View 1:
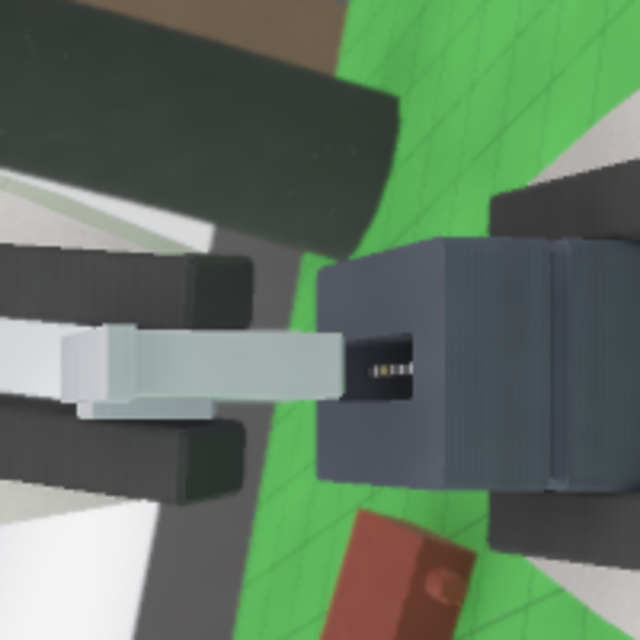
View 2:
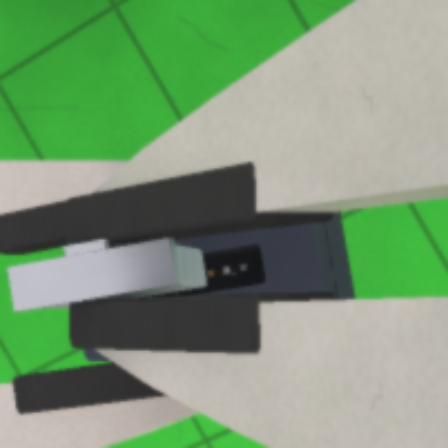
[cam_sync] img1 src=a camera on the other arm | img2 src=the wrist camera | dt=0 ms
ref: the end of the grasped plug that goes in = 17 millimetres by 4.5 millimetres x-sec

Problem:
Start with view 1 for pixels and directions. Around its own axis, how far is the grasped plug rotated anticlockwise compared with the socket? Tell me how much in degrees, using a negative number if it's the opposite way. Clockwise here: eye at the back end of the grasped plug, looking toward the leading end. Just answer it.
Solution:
0.0
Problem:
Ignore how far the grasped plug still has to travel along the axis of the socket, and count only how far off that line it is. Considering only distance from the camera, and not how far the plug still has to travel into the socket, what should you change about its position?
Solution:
Move it farther from the camera
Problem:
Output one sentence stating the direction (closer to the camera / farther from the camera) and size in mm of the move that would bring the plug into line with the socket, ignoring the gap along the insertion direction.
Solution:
Move it 5.1 mm farther from the camera.
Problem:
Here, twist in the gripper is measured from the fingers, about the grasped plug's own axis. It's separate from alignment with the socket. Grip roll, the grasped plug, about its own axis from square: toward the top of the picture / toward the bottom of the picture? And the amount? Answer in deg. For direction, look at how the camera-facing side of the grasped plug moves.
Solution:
7.7° up
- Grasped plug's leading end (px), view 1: (309, 369)
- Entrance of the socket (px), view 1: (373, 369)
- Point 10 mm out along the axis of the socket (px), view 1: (244, 368)
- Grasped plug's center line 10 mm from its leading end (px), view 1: (173, 367)
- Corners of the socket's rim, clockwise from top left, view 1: (338, 342), (412, 331), (412, 399), (338, 402)
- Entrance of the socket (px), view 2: (191, 275)
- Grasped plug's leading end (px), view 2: (134, 279)
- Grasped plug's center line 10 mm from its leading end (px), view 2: (108, 277)
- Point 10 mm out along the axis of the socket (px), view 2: (168, 272)
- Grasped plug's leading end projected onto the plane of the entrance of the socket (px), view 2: (150, 281)
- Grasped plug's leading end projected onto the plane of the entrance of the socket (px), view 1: (396, 369)
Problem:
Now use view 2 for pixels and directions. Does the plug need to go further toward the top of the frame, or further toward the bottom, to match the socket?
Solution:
Further toward the top
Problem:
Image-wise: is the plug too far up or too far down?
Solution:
Too far down
